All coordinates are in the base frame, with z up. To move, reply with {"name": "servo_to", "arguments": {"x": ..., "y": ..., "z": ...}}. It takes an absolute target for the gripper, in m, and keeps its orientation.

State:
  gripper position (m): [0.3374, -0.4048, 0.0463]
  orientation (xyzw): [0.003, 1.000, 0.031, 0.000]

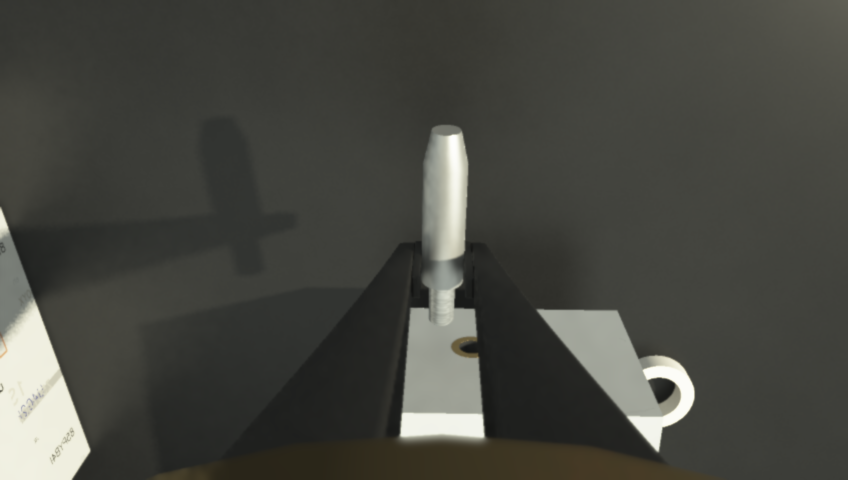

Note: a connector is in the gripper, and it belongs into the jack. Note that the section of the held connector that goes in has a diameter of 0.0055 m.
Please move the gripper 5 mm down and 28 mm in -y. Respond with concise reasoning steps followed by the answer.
Now at [0.3374, -0.4048, 0.0463]
Move by [0.0000, -0.0280, -0.0050]
x: 0.3374 + 0.0000 = 0.3374
y: -0.4048 - 0.0280 = -0.4328
z: 0.0463 - 0.0050 = 0.0413
So: {"name": "servo_to", "arguments": {"x": 0.3374, "y": -0.4328, "z": 0.0413}}
